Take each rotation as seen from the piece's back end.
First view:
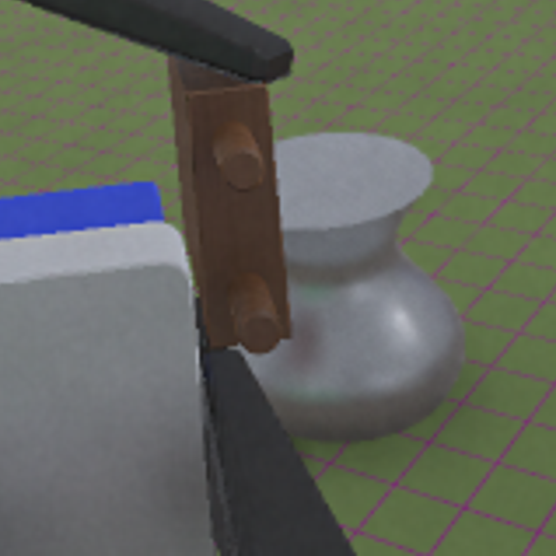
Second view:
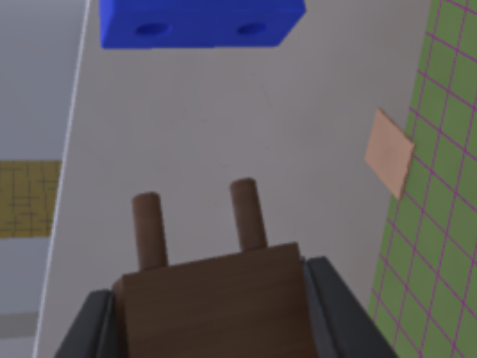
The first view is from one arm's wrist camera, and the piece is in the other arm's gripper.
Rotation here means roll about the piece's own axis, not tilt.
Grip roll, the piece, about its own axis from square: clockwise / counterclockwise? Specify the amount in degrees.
Clockwise, 17°

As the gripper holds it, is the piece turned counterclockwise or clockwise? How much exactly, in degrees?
Clockwise, 17°
